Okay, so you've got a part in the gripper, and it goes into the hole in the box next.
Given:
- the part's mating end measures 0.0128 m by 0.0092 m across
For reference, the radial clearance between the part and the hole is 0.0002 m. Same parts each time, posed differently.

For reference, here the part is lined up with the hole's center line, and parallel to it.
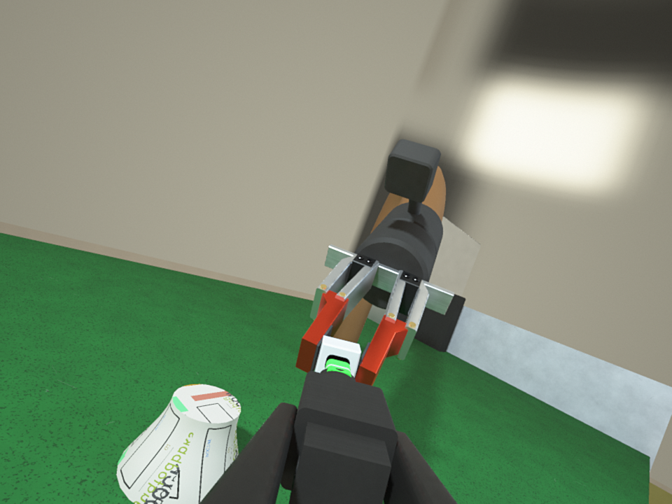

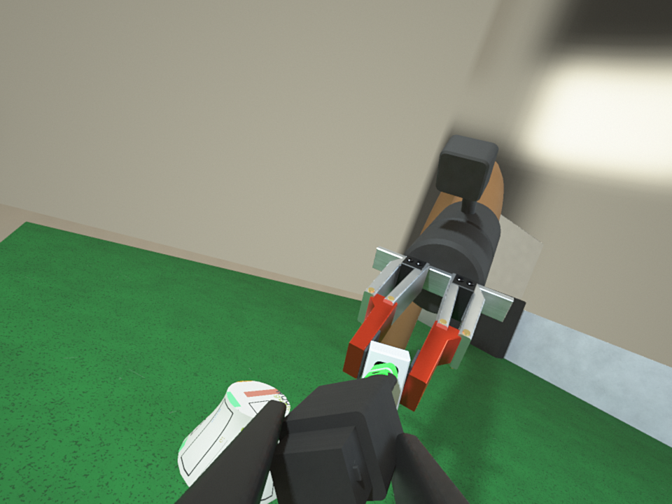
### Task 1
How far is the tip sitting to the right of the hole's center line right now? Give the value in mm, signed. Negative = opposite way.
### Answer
-0.1
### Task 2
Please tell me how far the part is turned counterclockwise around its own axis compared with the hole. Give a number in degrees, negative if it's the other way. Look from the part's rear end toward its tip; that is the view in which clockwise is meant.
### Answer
31
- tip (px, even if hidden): [385, 372]
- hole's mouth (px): [385, 371]
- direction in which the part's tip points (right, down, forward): [0.37, 0.00, 0.93]

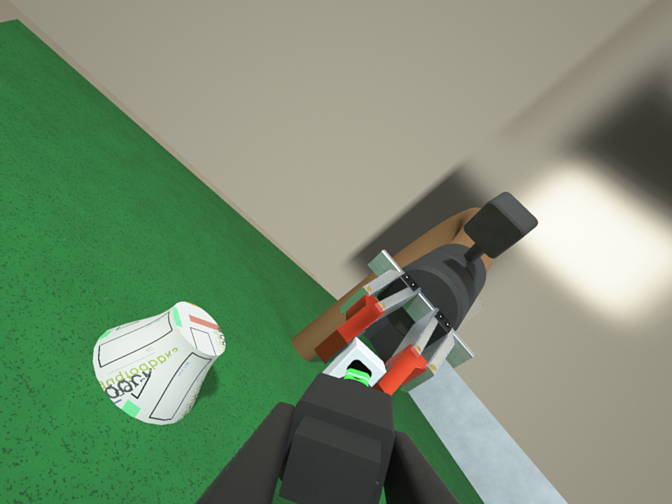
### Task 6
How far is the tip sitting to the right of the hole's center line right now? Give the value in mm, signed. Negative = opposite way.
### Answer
-1.6
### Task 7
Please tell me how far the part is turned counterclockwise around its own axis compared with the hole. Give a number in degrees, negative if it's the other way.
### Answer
29
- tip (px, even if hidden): [357, 379]
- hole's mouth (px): [359, 371]
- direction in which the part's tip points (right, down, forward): [0.15, 0.08, 0.99]

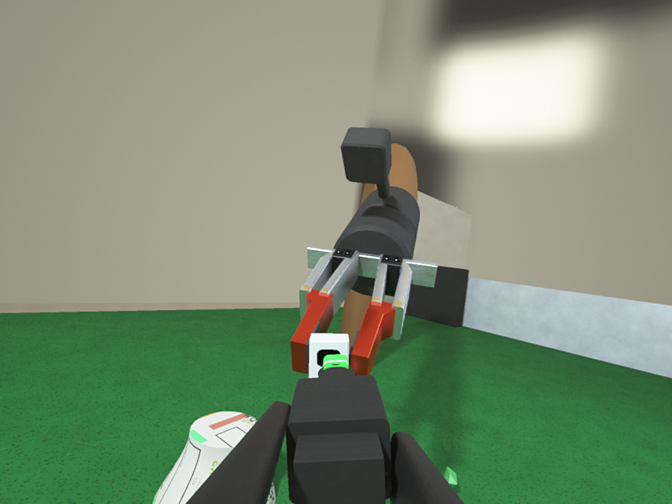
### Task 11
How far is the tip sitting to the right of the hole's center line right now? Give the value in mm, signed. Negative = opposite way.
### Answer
4.0
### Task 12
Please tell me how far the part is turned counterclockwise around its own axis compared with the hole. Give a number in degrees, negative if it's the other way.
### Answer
3
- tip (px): [335, 362]
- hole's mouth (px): [328, 358]
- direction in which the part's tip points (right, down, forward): [-0.01, -0.05, 1.00]

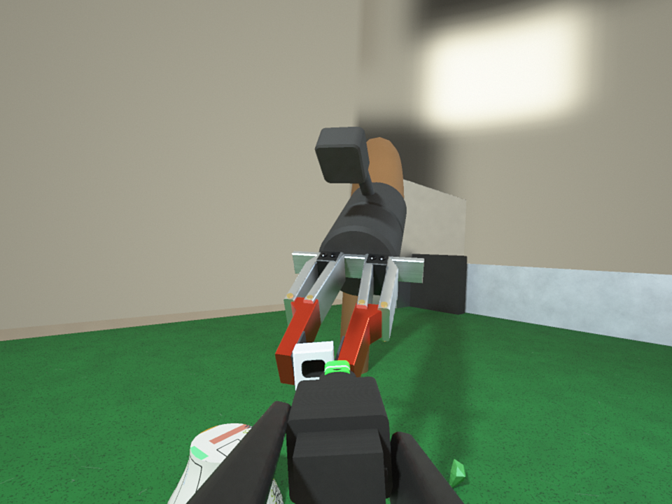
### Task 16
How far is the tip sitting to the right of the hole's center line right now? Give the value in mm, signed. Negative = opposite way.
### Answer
12.6
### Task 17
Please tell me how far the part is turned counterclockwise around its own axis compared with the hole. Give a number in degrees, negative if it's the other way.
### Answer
-1
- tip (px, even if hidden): [337, 369]
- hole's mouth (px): [313, 368]
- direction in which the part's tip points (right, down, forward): [0.00, 0.00, 1.00]

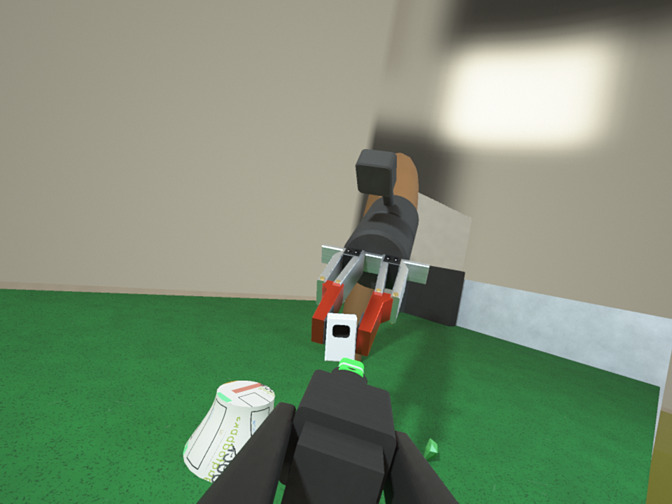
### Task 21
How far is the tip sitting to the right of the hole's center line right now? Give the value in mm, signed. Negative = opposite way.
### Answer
3.9
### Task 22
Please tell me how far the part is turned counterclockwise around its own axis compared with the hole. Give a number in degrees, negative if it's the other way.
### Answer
-12
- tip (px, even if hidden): [351, 367]
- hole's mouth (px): [341, 331]
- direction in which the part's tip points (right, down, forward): [0.11, -0.02, 0.99]

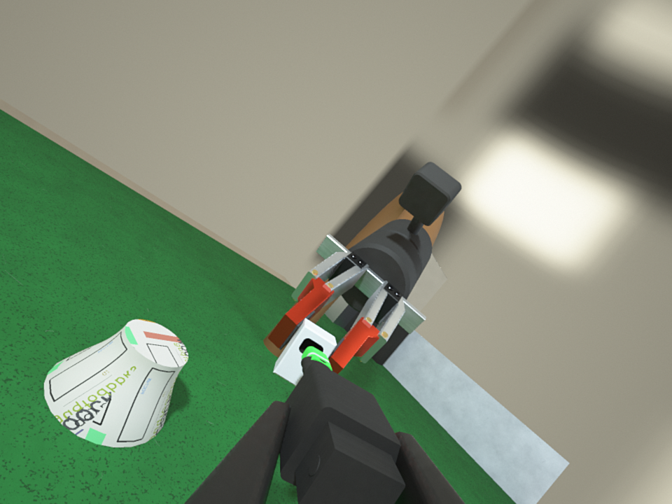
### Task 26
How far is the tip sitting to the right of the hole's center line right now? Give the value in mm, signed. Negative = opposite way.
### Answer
1.4
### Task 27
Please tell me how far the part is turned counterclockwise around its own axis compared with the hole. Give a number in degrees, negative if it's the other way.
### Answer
0
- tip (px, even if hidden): [314, 357]
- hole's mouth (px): [311, 349]
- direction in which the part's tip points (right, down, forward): [-0.18, -0.10, 0.98]

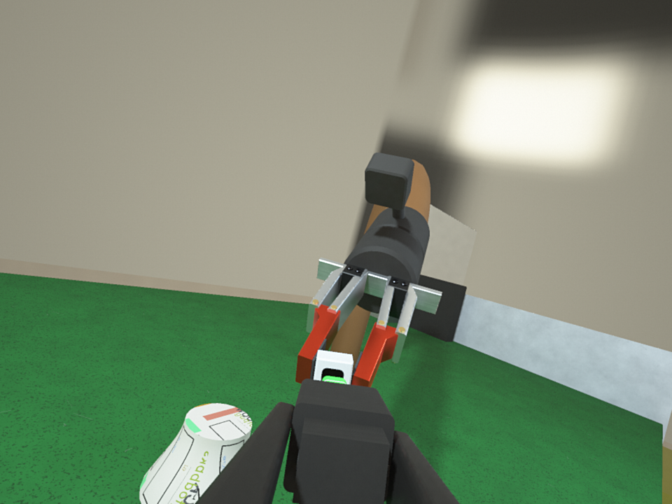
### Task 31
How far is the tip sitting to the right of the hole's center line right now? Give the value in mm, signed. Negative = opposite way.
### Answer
0.8
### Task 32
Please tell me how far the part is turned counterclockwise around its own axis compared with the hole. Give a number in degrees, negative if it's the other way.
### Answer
0
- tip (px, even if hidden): [333, 385]
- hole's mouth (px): [332, 376]
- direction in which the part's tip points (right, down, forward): [-0.03, 0.14, 0.99]
